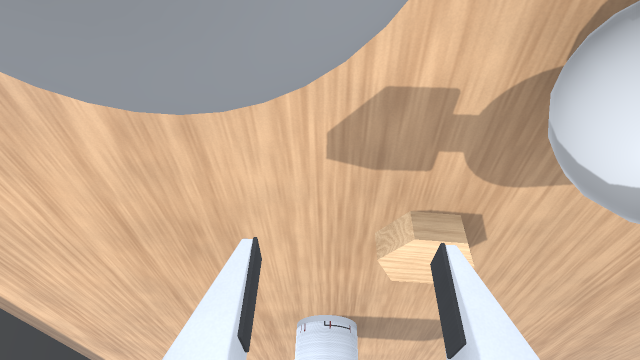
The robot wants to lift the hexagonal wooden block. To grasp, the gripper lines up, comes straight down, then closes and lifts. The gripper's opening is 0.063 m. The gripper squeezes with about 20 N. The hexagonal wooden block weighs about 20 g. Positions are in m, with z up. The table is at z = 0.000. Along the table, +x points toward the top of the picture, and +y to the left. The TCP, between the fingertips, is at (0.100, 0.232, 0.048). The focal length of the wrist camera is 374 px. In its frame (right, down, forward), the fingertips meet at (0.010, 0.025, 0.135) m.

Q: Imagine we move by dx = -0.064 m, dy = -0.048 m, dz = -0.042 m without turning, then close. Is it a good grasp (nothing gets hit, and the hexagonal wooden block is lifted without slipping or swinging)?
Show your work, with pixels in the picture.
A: Open fingertips: (369, 241) and (482, 245)
Their height above the table: 0.006 m
Way in: clear.
The fingers overlap it by 0.011 m from their tips.
Width at the pads: 0.053 m
Once gripped, the pads press on it head-on.
Weight: about 20 g
Center of mass: (423, 249), 0.002 m horizontally from the middle of where it's gripped
The pads can hold that.
Answer: Yes
